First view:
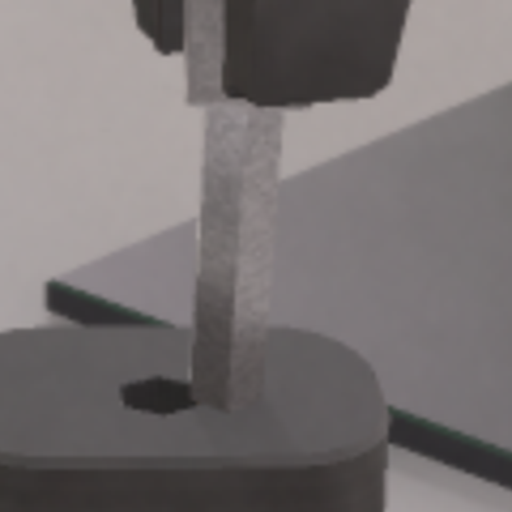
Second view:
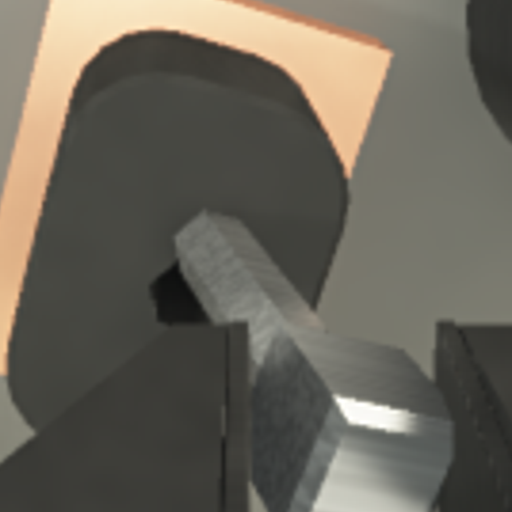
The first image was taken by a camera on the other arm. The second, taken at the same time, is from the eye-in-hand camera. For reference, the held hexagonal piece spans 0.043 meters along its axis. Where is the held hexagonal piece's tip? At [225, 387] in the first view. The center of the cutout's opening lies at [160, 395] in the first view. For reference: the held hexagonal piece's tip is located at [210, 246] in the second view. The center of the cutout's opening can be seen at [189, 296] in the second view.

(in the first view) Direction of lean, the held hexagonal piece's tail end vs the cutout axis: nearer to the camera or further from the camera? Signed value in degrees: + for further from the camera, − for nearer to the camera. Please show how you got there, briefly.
If it were straight, the held hexagonal piece would be seen about 64° from end-on
It's seen about 53° from end-on
Its tail end leans 64 - 53 = 11° nearer to the camera, so its tip points further from the camera
So: -11

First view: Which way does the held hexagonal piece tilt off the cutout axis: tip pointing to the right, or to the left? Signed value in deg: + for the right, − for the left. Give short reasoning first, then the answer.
Tip at [225, 387]
20 mm back along its center line: [238, 187]
If it were straight, that would be at [232, 165]
The difference has a component of 6.1 px to the right
At about 12.28 px/mm, that's 6.1 / 12.28 = 0.5 mm
Its tail end leans asin(0.5 / 20) = 1° that way, so its tip points to the left
So: -1

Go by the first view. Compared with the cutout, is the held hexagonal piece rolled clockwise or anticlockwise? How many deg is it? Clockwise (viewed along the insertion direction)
2° clockwise
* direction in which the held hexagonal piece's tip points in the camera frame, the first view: [-0.04, 0.88, 0.47]
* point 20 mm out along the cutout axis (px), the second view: [198, 383]
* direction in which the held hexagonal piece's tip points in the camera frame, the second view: [-0.27, -0.45, 0.85]
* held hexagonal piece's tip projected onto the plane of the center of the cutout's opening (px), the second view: [209, 243]
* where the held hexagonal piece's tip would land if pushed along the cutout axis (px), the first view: [224, 396]
